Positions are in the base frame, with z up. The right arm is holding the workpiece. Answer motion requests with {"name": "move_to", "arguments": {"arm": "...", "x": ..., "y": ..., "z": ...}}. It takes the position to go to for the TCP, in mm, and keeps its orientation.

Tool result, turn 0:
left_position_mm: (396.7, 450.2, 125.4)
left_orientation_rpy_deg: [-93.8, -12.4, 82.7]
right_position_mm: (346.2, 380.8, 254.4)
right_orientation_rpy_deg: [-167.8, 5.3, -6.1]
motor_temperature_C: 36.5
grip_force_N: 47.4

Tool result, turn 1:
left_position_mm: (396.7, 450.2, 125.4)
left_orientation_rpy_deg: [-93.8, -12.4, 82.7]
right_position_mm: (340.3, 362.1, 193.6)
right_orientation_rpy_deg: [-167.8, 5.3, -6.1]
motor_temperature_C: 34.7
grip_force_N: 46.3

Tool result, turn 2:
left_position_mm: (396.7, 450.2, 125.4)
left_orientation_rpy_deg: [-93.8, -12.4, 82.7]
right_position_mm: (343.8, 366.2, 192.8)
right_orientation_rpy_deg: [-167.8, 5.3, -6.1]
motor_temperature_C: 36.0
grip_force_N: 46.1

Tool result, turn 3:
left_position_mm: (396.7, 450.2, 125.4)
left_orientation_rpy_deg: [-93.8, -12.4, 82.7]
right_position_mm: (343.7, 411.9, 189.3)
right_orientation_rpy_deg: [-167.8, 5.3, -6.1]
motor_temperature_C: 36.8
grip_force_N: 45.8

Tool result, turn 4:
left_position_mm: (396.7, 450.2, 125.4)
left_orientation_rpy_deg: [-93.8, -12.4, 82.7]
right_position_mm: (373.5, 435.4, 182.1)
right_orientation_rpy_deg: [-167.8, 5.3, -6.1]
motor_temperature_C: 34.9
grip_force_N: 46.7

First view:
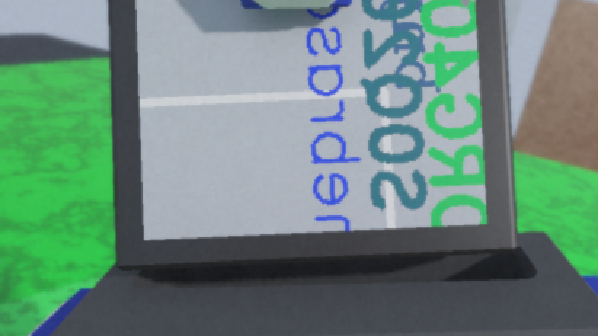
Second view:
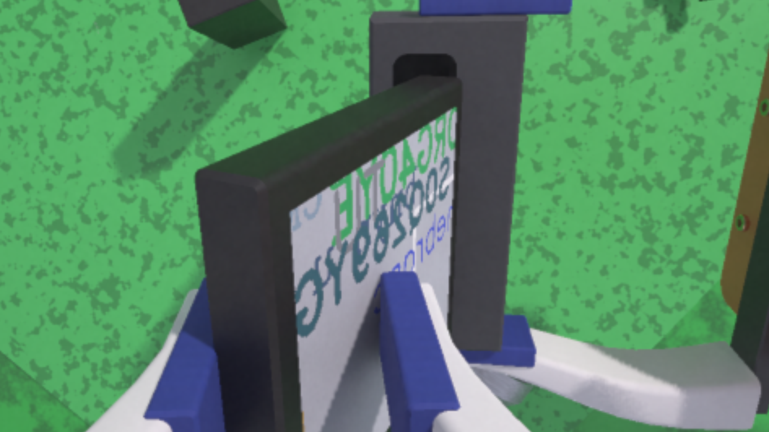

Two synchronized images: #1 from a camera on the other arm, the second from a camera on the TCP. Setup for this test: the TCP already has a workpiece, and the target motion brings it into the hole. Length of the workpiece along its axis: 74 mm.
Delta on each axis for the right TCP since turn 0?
(27.3, 54.6, -72.3)
